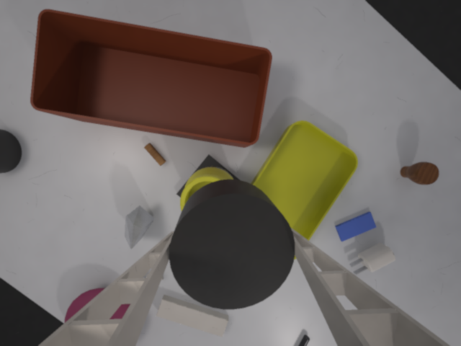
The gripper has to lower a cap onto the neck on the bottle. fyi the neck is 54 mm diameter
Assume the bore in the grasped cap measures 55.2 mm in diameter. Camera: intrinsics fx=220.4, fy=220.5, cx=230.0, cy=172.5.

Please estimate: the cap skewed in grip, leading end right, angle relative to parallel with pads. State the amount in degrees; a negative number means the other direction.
-4
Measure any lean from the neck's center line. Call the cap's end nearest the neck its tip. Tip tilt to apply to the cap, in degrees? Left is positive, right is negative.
-3°
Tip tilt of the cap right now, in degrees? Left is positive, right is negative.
+3°
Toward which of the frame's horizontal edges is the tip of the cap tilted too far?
Toward the top edge
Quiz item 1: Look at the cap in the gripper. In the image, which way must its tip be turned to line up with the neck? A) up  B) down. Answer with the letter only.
B
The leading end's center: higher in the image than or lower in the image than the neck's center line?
Higher
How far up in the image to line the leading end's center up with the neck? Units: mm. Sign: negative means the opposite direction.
-4
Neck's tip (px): x=207, y=203
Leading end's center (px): x=228, y=227
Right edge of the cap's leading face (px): x=277, y=225
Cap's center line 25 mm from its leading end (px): x=232, y=249
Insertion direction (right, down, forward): [-0.02, -0.07, 1.00]
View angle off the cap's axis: 25°
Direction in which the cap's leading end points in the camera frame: [-0.08, -0.19, 0.98]
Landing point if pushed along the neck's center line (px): x=227, y=199
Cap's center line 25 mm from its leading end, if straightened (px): x=229, y=243
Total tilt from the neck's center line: 7°
